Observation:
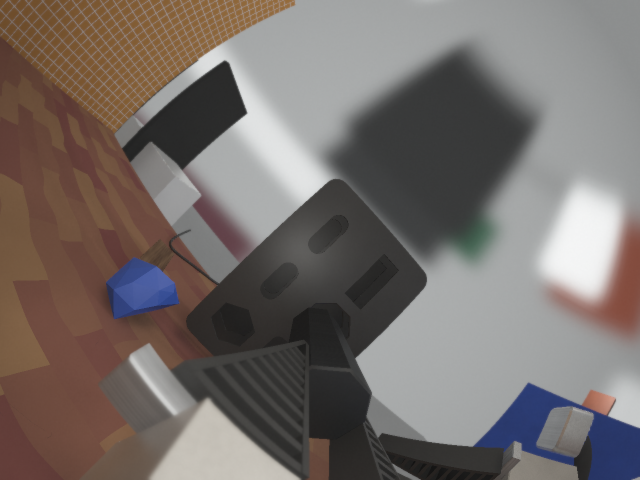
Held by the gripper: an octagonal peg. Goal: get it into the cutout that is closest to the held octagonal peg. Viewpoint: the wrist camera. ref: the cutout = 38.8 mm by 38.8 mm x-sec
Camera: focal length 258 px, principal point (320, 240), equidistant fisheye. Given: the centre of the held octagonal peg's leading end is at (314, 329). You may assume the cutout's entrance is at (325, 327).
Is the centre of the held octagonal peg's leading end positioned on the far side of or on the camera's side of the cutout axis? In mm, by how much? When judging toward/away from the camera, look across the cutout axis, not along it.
camera's side, 3.7 mm
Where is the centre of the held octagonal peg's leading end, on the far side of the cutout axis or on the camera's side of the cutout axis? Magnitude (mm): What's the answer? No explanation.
camera's side, 3.7 mm
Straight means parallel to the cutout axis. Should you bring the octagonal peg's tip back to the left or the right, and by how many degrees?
The left, 3°
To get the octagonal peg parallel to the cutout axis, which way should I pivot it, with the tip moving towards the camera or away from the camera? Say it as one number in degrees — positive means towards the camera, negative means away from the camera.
2
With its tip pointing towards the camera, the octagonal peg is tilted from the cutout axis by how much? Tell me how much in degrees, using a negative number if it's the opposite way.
-2
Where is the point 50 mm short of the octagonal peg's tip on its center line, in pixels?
(317, 353)
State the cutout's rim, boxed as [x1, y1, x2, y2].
[301, 304, 349, 349]
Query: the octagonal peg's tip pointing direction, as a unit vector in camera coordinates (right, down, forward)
[-0.05, 0.06, 1.00]
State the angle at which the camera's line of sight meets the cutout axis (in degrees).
18°
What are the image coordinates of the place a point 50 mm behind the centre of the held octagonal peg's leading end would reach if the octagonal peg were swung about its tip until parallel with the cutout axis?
(322, 354)
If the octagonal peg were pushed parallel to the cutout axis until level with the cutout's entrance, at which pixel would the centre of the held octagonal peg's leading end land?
(313, 327)
